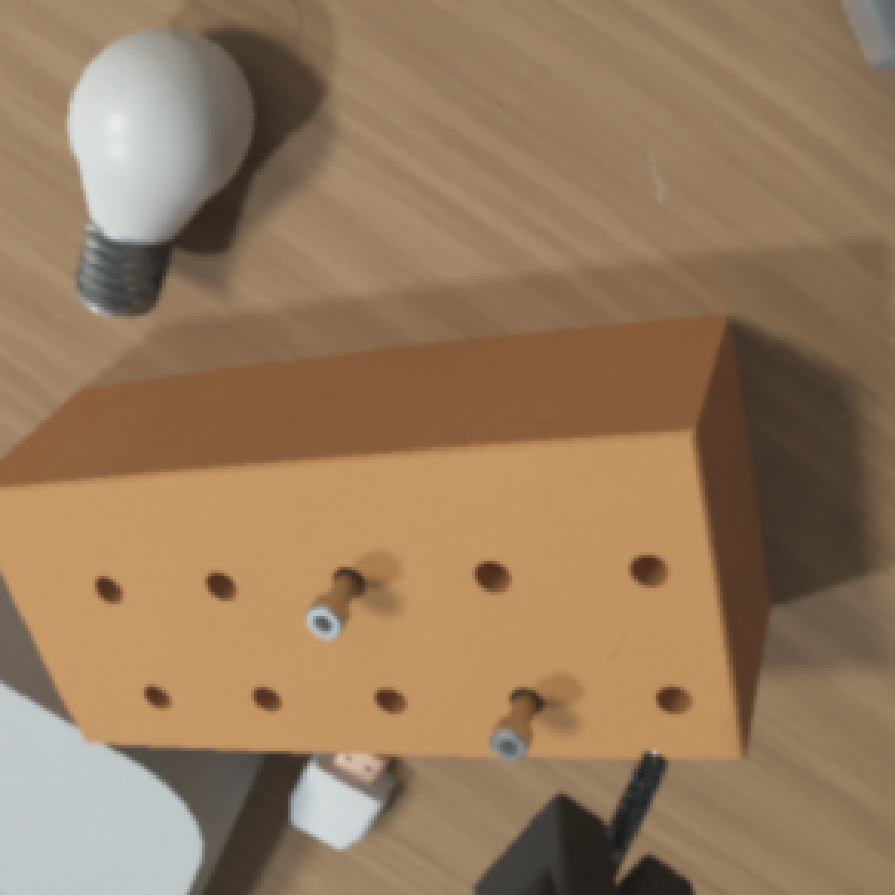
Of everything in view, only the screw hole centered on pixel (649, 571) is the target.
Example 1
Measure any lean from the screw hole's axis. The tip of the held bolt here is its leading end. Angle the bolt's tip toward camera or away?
away
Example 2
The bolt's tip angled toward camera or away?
toward
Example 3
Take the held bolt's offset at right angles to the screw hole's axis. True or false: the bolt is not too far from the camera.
False
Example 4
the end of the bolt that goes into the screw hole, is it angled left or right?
right
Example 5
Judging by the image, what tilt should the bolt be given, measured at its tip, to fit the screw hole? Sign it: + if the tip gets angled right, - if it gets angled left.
-8.8°
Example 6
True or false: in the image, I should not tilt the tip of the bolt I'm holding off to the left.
False
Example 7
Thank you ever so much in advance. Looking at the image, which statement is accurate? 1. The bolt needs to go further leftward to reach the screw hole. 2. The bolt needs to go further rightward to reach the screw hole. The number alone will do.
1
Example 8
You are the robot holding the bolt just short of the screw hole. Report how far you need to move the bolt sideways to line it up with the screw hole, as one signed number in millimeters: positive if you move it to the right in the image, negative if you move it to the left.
-6 mm
